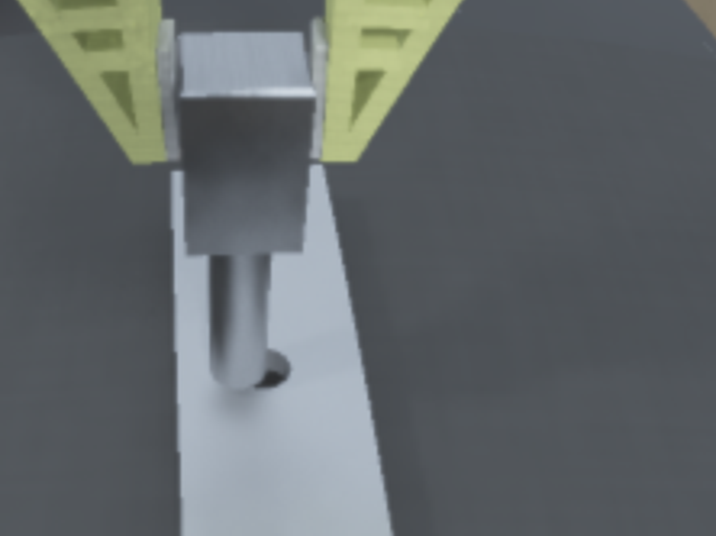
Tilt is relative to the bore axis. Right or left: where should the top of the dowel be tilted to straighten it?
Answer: left
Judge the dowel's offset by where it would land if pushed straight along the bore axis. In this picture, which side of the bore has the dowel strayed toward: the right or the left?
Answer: It has strayed toward the left.
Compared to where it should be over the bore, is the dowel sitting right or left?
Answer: left
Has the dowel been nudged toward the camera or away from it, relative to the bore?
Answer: Toward it
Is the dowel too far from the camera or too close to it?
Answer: Too close to the camera, by 3.2 mm.
